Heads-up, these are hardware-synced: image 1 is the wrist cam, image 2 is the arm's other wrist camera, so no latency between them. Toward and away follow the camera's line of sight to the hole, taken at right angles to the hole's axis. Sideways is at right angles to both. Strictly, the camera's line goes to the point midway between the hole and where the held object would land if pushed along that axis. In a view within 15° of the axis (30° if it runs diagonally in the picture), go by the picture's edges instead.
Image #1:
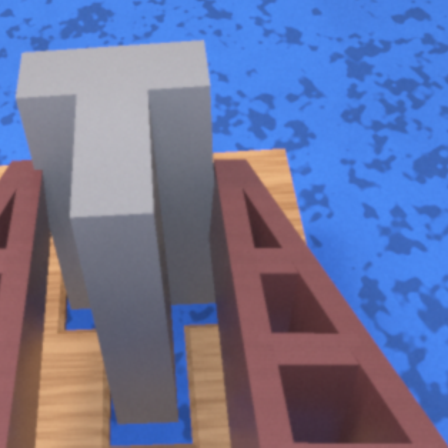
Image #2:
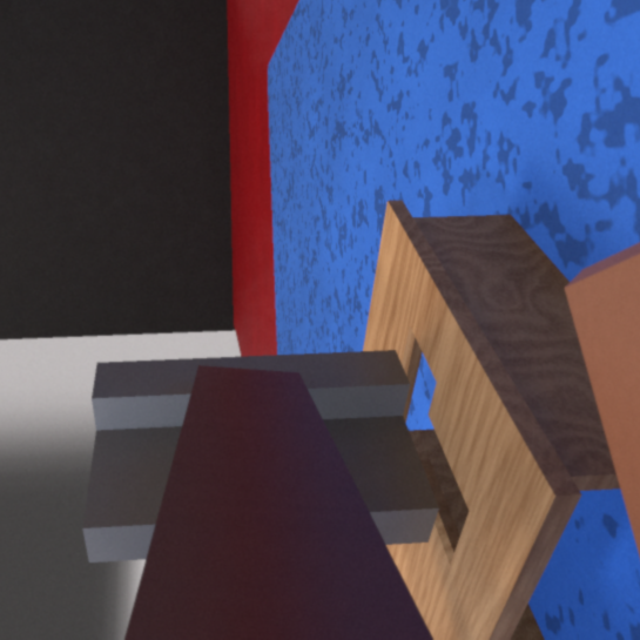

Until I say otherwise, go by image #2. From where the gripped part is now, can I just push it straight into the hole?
Yes. It's lined up and straight, so guide it straight in.
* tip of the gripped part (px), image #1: (145, 334)
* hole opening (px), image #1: (146, 341)
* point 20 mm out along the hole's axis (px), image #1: (136, 278)
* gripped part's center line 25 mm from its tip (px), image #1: (132, 252)
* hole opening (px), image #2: (424, 451)
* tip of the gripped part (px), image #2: (407, 454)
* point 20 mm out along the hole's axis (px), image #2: (312, 457)
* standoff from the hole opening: 0.003 m
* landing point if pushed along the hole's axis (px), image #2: (425, 454)
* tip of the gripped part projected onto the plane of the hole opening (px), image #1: (146, 344)
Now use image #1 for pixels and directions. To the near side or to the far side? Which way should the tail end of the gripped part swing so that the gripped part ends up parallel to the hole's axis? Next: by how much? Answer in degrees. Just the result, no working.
0°
